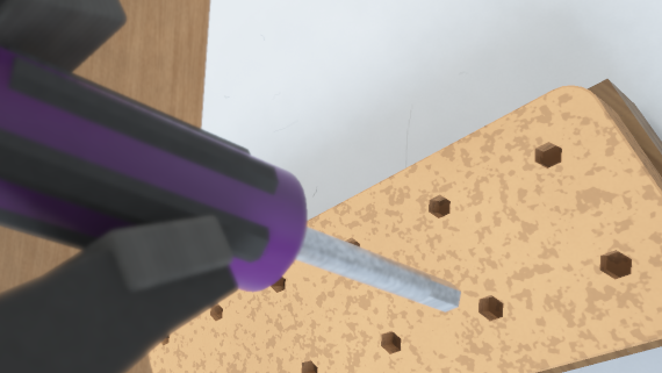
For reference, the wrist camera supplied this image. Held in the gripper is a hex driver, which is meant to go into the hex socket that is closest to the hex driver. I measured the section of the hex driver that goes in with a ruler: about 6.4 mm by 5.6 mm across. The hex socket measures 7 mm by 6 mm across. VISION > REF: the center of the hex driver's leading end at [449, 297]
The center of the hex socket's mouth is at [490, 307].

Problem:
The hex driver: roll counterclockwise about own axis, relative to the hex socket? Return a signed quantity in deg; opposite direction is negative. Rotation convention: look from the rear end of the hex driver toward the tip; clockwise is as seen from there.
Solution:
0
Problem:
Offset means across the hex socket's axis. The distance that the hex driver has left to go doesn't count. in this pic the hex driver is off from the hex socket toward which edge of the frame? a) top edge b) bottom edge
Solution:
a
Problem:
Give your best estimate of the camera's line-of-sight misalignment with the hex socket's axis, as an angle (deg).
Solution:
19 deg
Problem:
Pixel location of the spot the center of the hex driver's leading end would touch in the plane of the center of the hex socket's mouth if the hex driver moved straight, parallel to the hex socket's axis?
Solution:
[512, 289]
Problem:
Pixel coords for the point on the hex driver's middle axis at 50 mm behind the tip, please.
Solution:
[270, 232]
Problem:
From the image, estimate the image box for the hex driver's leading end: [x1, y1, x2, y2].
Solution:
[436, 283, 462, 311]
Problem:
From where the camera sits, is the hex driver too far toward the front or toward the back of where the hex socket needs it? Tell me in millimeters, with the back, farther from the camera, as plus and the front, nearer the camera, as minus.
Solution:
-6.7 mm
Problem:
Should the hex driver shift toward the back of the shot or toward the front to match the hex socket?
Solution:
Toward the back
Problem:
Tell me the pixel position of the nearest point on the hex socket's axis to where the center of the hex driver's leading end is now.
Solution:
[423, 319]
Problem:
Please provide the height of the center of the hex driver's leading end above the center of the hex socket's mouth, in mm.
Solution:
42.4 mm
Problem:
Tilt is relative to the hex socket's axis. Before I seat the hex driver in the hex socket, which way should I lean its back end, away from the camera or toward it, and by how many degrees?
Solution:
Toward the camera, by 11 degrees.
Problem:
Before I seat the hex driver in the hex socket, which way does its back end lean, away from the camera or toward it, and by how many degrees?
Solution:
Away from the camera, by 11 degrees.
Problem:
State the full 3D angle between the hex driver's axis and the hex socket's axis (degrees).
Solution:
21 deg
